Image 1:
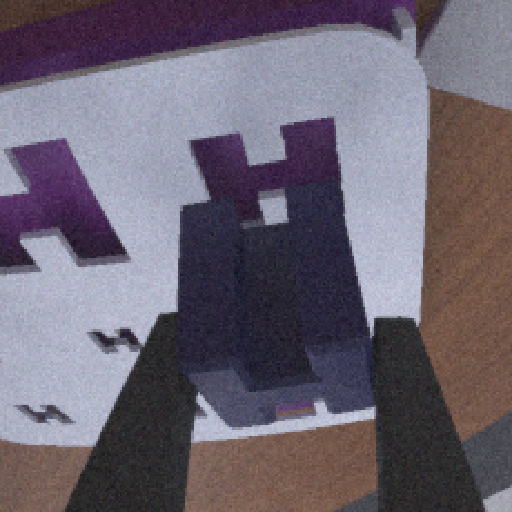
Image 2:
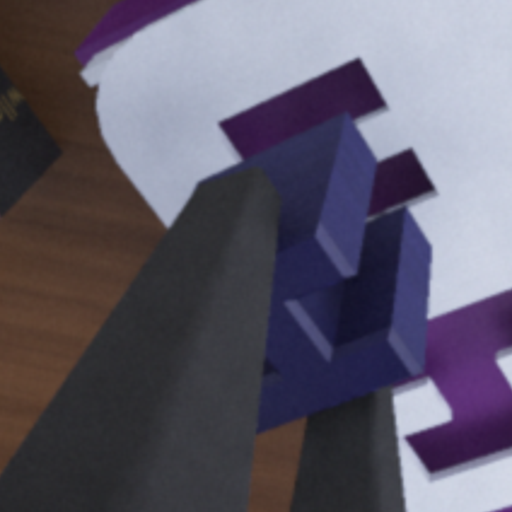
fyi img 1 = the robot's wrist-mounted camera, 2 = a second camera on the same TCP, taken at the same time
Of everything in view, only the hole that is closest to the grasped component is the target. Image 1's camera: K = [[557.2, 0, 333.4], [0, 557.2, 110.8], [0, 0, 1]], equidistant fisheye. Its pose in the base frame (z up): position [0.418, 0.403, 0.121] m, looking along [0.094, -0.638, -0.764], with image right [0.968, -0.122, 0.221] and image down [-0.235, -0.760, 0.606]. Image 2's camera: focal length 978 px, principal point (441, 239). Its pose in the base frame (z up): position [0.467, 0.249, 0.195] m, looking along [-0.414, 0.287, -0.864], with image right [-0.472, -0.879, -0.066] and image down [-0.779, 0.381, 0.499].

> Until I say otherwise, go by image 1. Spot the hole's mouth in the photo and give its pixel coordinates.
(272, 180)
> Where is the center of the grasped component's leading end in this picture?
(272, 235)
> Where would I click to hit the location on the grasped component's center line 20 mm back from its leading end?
(280, 320)
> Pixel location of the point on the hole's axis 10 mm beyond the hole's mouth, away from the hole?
(275, 214)
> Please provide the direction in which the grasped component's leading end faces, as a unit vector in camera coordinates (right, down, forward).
[-0.15, -0.62, 0.77]
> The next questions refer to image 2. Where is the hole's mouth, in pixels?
(327, 161)
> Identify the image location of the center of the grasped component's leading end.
(318, 211)
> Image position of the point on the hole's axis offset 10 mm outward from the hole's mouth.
(320, 188)
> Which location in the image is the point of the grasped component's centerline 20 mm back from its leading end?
(300, 279)
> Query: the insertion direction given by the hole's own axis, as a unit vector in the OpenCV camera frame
[0.03, -0.56, 0.83]
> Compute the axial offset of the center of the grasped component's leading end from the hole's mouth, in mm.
16
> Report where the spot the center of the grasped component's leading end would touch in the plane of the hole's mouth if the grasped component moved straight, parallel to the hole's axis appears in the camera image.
(329, 166)
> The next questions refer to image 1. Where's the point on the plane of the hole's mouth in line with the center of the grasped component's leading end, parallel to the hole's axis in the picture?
(266, 181)
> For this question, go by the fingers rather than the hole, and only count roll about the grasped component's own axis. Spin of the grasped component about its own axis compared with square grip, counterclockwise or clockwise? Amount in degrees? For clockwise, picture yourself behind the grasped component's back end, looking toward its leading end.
6° counterclockwise
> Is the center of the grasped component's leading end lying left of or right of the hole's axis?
left
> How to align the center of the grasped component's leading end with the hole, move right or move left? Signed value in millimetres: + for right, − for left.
1
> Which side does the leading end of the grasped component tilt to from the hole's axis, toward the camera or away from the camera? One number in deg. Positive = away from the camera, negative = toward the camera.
0
